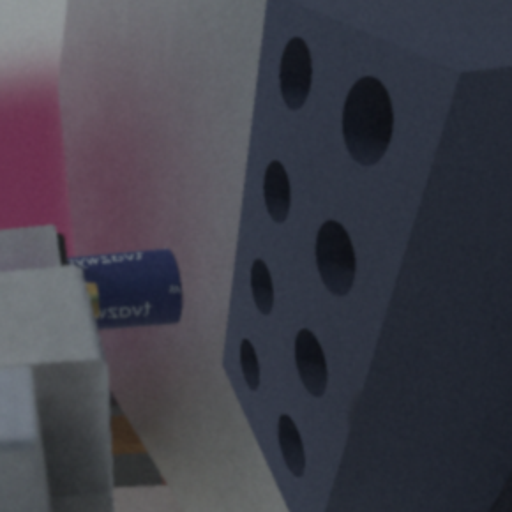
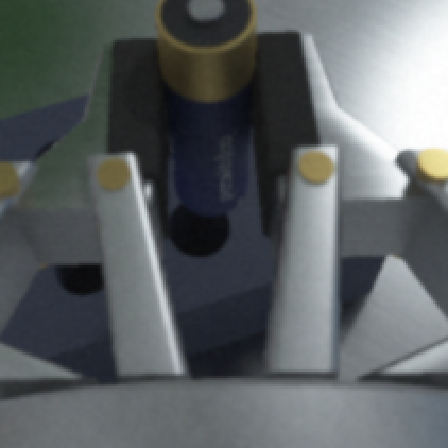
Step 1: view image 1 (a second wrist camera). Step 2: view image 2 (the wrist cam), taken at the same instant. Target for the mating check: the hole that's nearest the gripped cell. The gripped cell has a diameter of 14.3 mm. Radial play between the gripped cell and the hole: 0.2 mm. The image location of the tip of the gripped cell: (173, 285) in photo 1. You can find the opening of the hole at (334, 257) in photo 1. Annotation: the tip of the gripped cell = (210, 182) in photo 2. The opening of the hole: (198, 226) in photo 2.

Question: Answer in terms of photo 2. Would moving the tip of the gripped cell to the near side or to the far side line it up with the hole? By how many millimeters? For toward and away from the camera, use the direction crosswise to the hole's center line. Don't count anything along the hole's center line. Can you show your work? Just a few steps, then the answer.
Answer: Photo 2: tip at (210, 182), hole at (198, 226)
Photo 1: tip at (173, 285), hole at (334, 257)
Let g be the gap along the axis, d the offset away from photo 2's camera, and s the offset to the right in photo 2
s ≈ 3.0 mm
In photo 2 it looks 8.2 mm out along the axis: 0.42 g + 0.91 d - 0.02 s = 8.2
In photo 1 it looks 25.9 mm out along the axis: 0.9 g + 0.26 d - 0.35 s = 25.9
Solving: g = 31.5 mm, d = -5.5 mm
=> 5.5 mm to the far side
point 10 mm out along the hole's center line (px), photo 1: (279, 262)
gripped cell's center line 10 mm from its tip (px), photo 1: (119, 290)
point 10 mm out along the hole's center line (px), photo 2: (197, 207)
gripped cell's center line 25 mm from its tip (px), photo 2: (208, 111)
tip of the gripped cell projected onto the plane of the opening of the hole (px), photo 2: (212, 248)
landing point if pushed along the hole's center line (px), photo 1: (351, 270)
